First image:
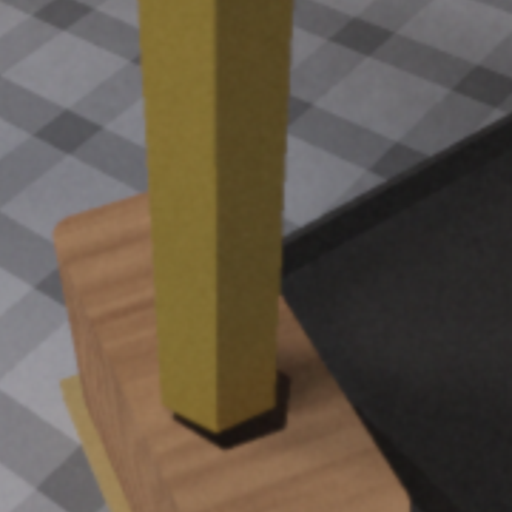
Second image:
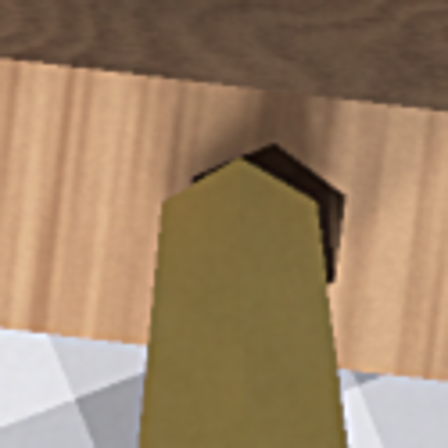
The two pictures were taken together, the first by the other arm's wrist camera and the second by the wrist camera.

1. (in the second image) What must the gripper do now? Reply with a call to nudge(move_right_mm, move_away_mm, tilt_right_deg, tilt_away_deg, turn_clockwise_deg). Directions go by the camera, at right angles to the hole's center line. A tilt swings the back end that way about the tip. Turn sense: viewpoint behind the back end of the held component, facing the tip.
nudge(3.1, -1.1, -1, 2, 6)

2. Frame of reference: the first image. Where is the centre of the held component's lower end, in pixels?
(217,380)

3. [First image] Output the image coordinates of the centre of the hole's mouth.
(232,398)

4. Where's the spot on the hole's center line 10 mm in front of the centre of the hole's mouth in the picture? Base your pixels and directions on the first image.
(230,361)

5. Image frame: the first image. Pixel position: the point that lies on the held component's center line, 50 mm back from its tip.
(216,165)

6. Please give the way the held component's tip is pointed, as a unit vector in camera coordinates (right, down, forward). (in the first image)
[0.04, 0.70, 0.72]

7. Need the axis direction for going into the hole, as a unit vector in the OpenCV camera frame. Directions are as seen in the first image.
[0.08, 0.70, 0.71]

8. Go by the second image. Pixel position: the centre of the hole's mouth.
(263,229)

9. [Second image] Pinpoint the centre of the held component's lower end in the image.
(238,246)

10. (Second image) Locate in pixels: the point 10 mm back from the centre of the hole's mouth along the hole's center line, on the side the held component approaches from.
(263,266)

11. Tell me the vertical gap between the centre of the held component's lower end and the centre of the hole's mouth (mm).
2.4 mm

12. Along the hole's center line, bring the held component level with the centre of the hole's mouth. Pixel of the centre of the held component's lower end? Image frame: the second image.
(238,237)

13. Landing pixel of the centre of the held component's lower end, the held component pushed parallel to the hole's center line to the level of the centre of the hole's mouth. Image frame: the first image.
(218,388)

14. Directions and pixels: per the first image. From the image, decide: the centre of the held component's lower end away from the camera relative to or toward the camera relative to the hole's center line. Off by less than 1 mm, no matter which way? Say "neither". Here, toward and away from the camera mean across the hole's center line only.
away
